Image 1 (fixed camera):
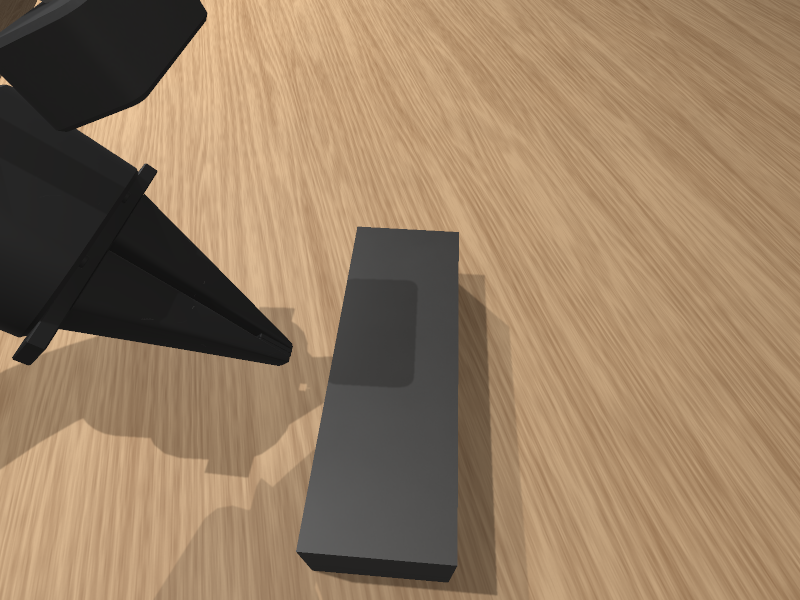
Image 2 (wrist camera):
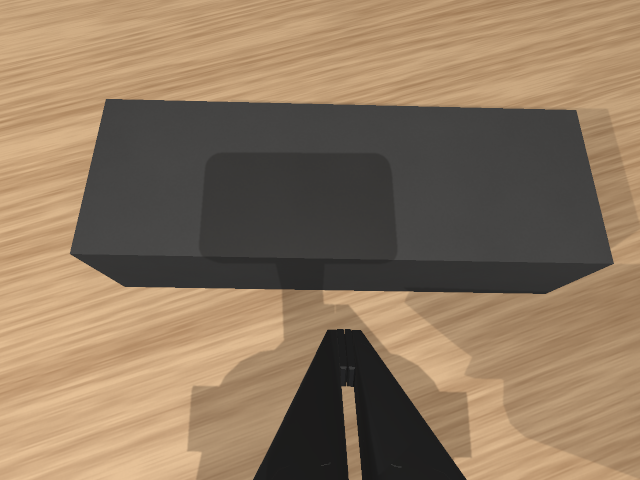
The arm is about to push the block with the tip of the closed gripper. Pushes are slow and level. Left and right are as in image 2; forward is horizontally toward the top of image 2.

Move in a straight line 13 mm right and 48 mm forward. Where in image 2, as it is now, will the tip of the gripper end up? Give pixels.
(375, 201)

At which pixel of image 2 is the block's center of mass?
(339, 202)

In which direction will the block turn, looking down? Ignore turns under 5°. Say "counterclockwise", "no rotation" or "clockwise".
counterclockwise
